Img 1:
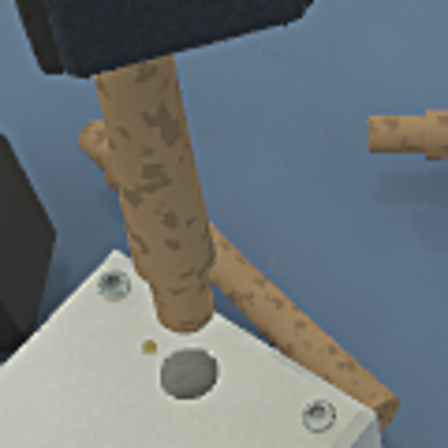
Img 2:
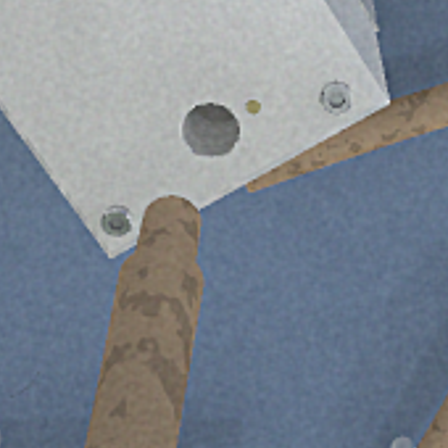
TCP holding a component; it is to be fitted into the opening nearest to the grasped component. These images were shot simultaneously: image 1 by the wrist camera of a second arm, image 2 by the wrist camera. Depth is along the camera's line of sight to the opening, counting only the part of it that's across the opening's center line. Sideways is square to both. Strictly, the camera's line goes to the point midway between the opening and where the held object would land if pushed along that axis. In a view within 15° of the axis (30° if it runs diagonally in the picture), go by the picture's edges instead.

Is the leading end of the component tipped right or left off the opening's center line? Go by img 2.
left

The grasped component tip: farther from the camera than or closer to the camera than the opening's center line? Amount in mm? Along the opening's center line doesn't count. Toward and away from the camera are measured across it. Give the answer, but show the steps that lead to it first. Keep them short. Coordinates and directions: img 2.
Img 2: leading end at [172, 219], opening at [210, 130]
Img 1: leading end at [186, 311], opening at [189, 373]
Let g be the gap along the axis, d the offset away from img 2's camera, and s the offset to the right in img 2
s ≈ -2.0 mm
In img 2 it looks 11.1 mm out along the axis: 0.45 g + 0.89 d + 0.01 s = 11.1
In img 1 it looks 7.1 mm out along the axis: 0.52 g - 0.24 d + 0.82 s = 7.1
Solving: g = 18.3 mm, d = 3.2 mm
Answer: farther, 3.2 mm

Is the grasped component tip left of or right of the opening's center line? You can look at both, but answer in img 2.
left

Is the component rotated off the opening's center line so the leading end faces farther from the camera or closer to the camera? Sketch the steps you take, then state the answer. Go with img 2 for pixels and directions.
If it were straight, the component would be seen about 32° from end-on
It's seen about 37° from end-on
Its back end leans 37 - 32 = 5° farther from the camera, so its leading end points closer to the camera
Answer: closer
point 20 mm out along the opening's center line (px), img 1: [155, 294]
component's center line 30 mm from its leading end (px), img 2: [134, 428]
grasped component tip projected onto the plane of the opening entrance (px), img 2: [191, 148]
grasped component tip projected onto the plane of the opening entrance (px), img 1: [214, 382]

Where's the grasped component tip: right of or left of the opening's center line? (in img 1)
right

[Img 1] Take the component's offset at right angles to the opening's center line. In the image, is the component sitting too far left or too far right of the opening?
Right
